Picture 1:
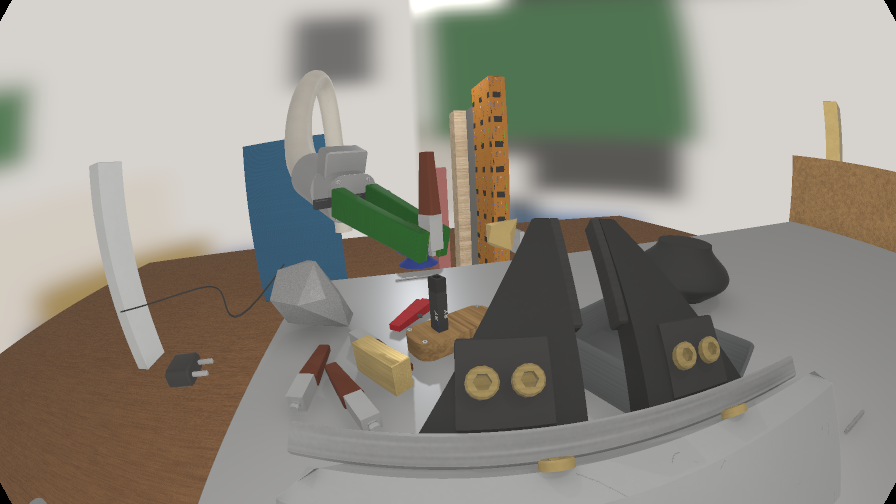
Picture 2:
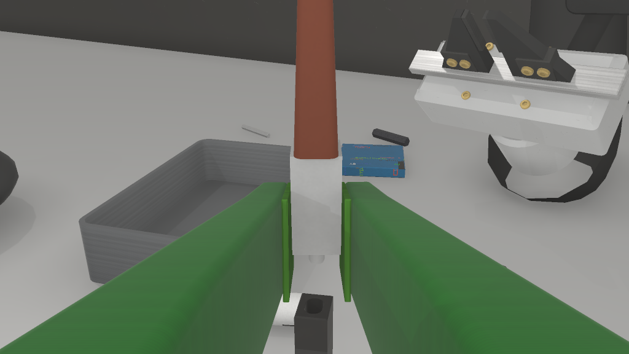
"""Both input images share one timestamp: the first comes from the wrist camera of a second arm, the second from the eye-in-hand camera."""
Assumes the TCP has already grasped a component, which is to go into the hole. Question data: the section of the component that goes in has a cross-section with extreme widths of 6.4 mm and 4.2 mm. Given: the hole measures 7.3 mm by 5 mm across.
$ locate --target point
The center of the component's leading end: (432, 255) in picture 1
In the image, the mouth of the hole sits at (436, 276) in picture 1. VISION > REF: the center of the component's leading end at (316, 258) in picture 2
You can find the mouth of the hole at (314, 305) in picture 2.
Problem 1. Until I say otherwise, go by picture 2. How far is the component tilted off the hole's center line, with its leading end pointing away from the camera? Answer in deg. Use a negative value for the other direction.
0
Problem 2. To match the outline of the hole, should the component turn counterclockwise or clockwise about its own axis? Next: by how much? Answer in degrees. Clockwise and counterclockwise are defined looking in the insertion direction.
clockwise, 10°
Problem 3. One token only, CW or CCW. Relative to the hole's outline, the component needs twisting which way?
CW
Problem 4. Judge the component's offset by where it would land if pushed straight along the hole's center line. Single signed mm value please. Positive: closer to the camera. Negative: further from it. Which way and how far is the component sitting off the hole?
2
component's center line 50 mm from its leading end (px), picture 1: (428, 187)
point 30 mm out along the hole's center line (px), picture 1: (434, 237)
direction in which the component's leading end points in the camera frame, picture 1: [0.05, 0.96, 0.26]
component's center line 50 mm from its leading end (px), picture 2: (315, 68)
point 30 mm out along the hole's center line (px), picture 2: (313, 209)
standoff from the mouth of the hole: 17 mm
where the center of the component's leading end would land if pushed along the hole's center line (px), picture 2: (316, 310)
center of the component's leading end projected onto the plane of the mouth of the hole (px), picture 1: (433, 276)
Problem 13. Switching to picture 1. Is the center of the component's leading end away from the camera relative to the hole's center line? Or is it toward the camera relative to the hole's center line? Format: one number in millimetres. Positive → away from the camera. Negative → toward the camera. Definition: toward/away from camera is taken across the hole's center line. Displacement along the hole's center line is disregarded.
1
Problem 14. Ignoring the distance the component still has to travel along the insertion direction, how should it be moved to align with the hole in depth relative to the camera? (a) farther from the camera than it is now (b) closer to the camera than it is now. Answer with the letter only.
b
